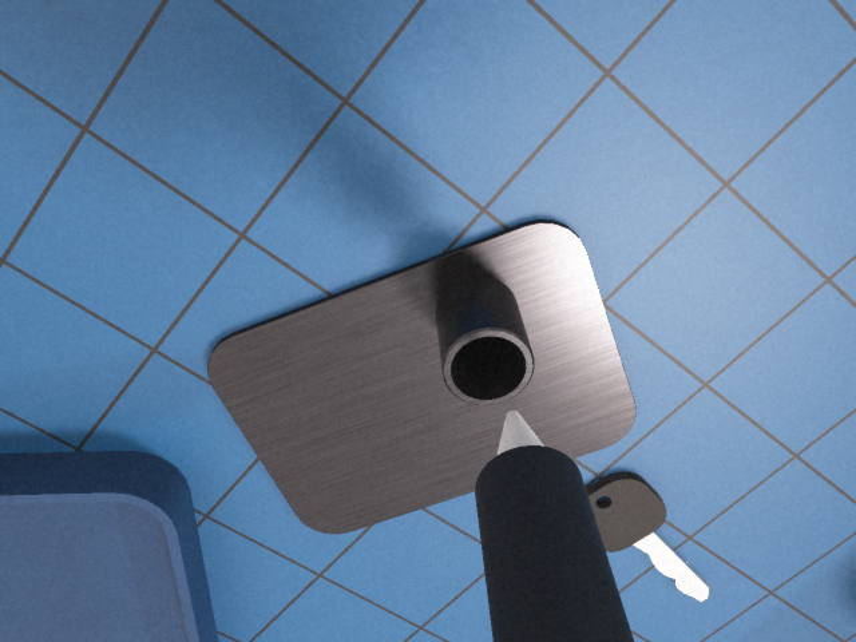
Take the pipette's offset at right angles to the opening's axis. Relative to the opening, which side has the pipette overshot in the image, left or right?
Right
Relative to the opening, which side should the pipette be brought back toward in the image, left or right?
Left
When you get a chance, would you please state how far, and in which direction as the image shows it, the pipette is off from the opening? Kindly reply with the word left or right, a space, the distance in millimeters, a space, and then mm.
right 2.4 mm
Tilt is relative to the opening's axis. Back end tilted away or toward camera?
toward
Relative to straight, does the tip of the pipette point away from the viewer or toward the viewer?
away
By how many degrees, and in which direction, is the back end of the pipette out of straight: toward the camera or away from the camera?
3°, toward the camera
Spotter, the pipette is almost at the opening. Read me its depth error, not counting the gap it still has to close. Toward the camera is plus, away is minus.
-0.9 mm
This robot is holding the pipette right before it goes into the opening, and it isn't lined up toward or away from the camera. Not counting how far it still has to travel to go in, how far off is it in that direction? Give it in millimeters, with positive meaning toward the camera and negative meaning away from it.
-0.9 mm
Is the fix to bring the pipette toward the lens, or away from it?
Toward the lens, 0.9 mm.
